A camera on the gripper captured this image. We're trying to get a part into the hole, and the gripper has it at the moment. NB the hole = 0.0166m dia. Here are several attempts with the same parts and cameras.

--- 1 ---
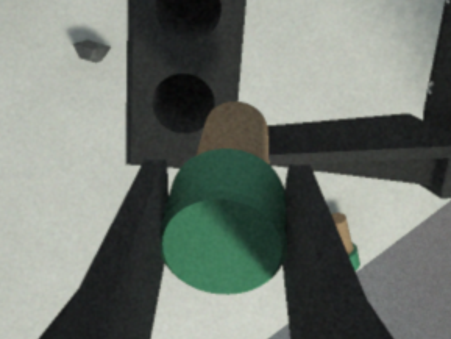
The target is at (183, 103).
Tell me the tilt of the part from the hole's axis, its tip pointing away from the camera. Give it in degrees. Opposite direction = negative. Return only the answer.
-8
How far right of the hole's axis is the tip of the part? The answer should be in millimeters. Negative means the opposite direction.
14
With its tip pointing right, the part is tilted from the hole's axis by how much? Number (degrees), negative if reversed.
2

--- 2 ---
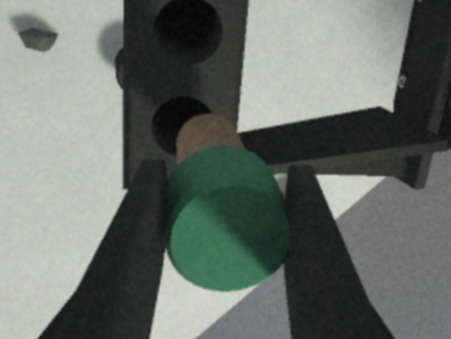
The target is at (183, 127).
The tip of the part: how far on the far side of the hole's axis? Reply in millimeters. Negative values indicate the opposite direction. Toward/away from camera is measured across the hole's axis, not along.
1
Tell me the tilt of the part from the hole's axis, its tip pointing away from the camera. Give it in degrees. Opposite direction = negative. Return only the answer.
3
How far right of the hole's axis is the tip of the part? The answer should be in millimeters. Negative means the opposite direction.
5

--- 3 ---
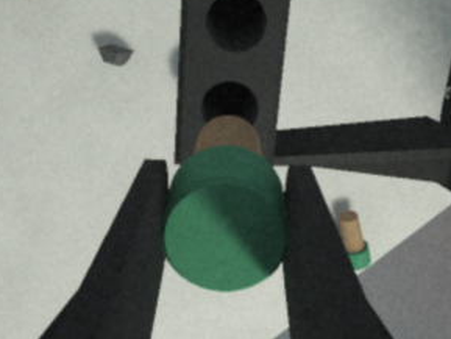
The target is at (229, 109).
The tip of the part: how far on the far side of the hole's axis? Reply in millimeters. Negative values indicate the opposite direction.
0
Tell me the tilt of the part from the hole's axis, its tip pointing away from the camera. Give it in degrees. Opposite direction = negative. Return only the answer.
0
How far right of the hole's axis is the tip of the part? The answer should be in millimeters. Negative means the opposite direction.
0
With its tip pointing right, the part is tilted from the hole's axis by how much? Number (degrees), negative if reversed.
0

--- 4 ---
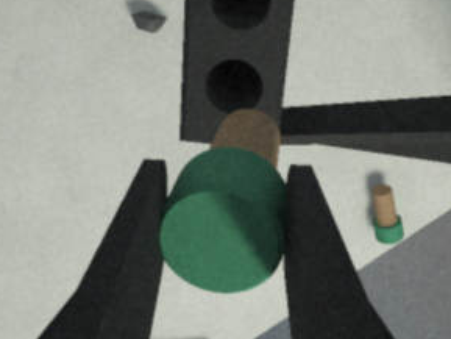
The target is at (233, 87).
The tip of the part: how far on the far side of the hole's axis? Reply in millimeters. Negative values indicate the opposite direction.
1
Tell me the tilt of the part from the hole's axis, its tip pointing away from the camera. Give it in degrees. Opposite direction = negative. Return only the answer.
-1
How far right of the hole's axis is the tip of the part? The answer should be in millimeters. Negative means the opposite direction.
7
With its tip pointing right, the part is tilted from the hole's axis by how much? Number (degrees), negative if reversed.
2

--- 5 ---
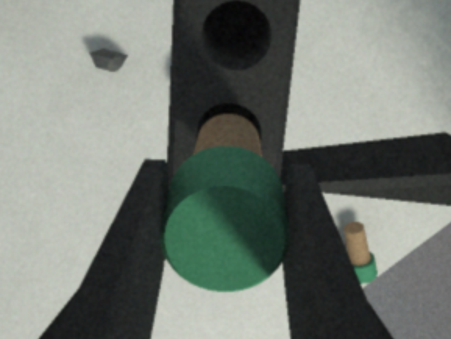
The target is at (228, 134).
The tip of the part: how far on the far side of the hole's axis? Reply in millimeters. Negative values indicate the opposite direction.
0
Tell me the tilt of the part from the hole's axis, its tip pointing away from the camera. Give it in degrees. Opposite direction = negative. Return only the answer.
0
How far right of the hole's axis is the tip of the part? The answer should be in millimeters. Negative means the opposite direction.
0
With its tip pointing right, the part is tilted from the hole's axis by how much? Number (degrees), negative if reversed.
0
